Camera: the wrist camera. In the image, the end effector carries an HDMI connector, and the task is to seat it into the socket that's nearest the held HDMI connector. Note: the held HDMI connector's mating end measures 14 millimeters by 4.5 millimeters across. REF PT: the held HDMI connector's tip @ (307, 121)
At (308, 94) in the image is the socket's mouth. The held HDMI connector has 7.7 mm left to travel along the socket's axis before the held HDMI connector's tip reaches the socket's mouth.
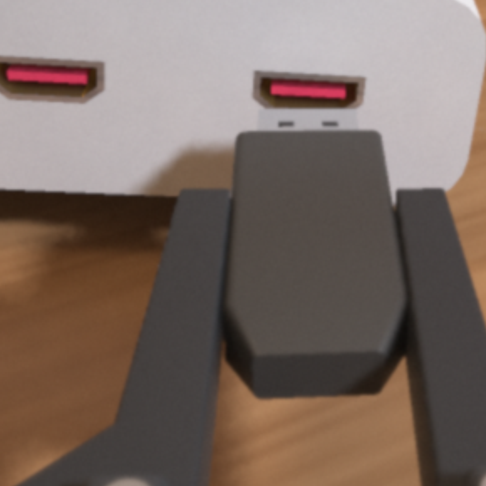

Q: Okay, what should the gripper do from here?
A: Turn the HDMI connector 4 deg clockwise, as seen from its rear end. Then push it straight in.
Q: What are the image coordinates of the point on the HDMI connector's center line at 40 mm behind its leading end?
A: (316, 319)
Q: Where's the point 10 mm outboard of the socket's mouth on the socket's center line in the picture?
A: (309, 130)
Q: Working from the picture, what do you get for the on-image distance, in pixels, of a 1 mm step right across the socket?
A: 6.6
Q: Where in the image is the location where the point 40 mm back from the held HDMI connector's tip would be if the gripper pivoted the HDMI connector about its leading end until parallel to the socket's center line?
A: (311, 319)
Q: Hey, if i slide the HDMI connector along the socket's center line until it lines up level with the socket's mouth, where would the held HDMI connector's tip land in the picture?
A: (306, 94)
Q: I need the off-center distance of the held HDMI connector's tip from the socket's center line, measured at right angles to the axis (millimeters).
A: 0.3 mm
